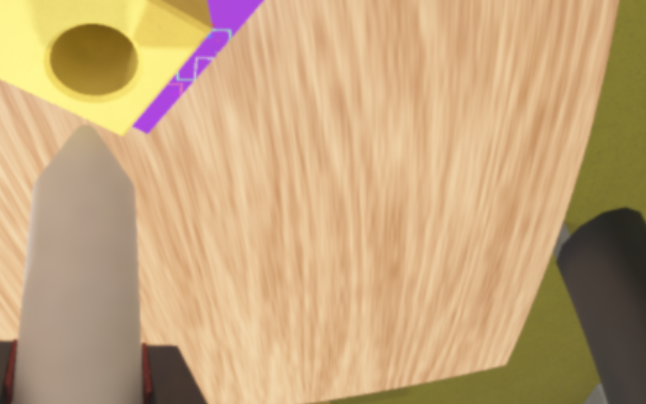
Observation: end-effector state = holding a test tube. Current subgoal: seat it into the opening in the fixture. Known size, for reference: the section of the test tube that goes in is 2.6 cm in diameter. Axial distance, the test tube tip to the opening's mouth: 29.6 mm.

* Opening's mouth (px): (93, 64)
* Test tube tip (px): (85, 133)
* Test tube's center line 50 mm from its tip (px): (81, 282)
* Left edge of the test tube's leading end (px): (73, 132)
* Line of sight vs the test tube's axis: 42°
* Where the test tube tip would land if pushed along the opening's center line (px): (91, 70)
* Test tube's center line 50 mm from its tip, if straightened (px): (72, 282)
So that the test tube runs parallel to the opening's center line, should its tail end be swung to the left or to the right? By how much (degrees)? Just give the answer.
Left, 2°
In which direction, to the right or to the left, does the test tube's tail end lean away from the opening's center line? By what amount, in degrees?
Right, 2°
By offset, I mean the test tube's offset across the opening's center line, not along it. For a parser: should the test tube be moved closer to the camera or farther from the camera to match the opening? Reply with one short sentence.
It should be moved closer to the camera.
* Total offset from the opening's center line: 2.5 mm
